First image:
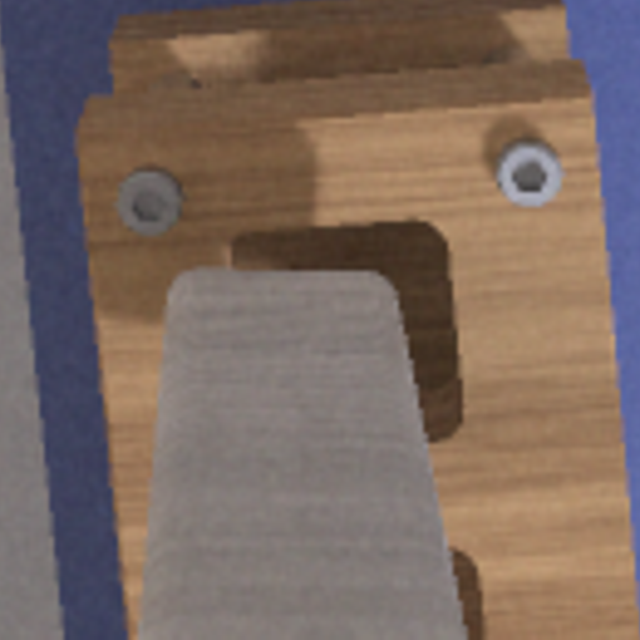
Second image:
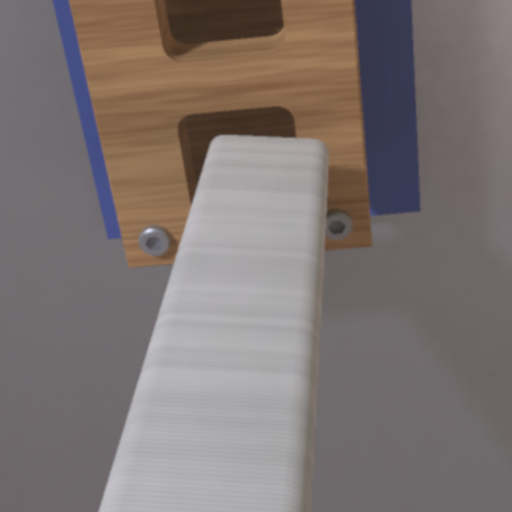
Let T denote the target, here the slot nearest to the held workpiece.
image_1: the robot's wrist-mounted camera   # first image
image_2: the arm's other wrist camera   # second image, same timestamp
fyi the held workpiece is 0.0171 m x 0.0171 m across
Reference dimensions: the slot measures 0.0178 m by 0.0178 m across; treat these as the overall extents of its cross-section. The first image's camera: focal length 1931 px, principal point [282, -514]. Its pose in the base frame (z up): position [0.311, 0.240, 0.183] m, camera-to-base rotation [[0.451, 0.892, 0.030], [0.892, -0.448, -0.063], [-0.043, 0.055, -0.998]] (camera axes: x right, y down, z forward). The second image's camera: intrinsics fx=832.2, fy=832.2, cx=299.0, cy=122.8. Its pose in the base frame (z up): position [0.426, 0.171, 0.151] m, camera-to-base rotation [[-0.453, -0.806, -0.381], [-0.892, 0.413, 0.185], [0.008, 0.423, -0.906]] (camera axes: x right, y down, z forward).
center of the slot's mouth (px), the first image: [342, 337]
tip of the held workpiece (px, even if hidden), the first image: [280, 383]
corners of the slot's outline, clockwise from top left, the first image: [217, 234], [446, 217], [467, 440], [239, 456]
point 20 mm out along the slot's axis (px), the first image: [338, 484]
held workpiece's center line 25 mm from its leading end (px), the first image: [289, 568]
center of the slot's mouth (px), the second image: [241, 162]
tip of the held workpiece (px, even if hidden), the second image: [269, 185]
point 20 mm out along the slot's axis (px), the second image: [232, 232]
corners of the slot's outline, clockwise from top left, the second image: [174, 115], [292, 104], [304, 206], [192, 216]
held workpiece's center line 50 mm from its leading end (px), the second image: [221, 475]
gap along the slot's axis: 0.72 cm
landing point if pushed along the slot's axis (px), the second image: [270, 162]
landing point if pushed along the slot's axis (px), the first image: [284, 335]
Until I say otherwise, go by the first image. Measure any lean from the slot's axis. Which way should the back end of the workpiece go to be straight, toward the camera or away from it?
Away from the camera, by 4°.
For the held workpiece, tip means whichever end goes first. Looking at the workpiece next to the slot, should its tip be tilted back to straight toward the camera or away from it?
Its tip should be tilted back toward the camera.
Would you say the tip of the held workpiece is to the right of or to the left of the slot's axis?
left
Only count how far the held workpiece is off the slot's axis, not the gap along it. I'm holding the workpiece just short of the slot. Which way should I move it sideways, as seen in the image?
Right.
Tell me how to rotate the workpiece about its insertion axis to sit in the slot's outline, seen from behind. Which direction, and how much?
Counterclockwise, 7 degrees
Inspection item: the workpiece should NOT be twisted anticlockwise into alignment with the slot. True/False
False
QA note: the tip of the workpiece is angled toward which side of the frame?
Left
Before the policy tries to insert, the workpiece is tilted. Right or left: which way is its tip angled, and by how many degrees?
Left, 4 degrees
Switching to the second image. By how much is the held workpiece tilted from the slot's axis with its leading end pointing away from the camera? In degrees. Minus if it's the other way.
-4
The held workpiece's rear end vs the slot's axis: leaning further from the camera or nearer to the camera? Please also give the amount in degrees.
further, 4°
